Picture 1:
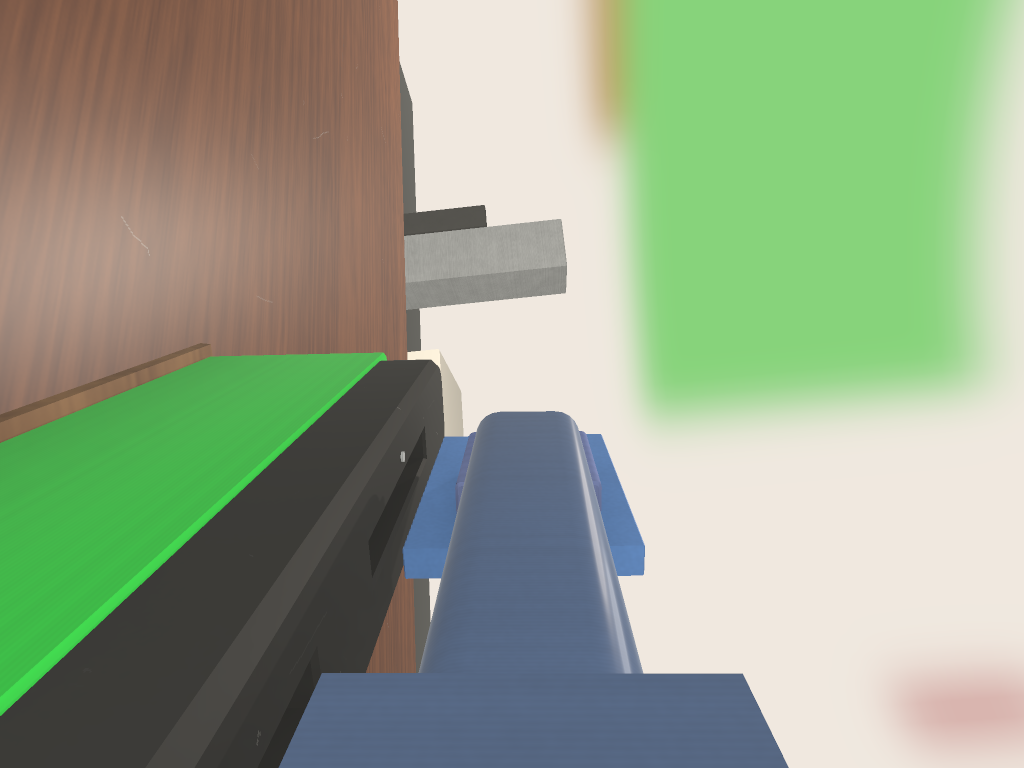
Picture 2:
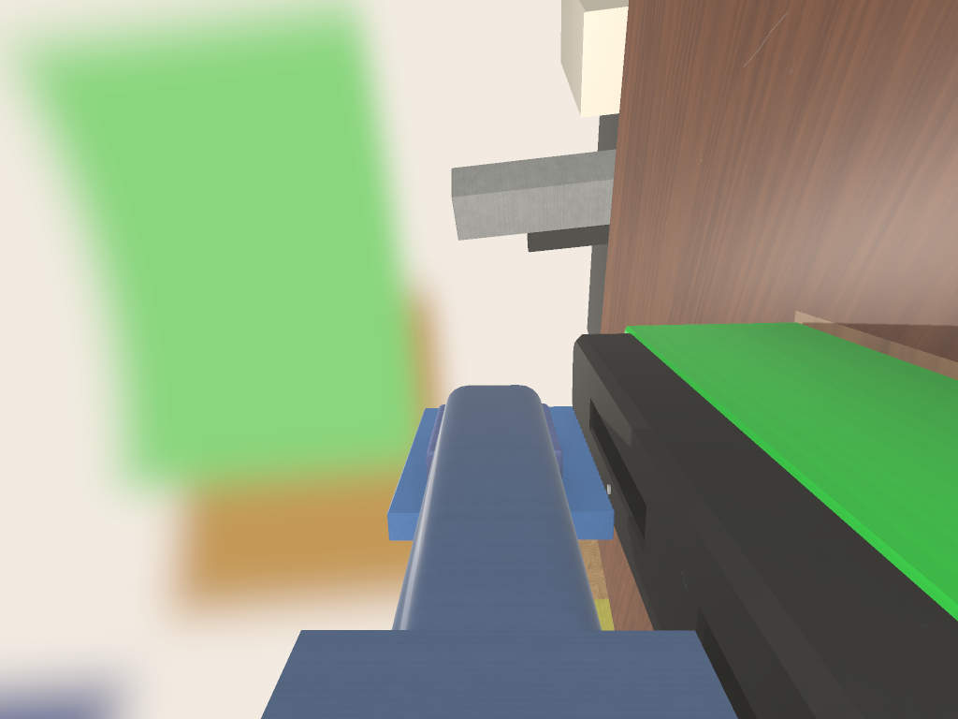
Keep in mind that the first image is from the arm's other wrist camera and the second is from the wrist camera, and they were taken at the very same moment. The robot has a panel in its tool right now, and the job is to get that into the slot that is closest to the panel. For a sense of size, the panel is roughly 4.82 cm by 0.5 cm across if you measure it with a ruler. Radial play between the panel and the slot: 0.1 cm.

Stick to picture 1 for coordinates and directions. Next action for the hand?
It's lined up and straight, so slide it straight in.
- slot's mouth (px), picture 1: [404, 490]
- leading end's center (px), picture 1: [428, 493]
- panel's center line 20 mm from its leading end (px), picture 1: [533, 491]
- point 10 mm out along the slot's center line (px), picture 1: [456, 489]
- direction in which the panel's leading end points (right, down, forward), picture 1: [-1.00, 0.02, 0.02]
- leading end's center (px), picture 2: [588, 459]
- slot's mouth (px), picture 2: [611, 458]
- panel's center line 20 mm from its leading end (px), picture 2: [489, 460]
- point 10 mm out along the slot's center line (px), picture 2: [561, 458]
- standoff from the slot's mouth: 4.6 mm
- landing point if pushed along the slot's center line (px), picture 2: [612, 458]
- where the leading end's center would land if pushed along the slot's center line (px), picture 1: [403, 493]
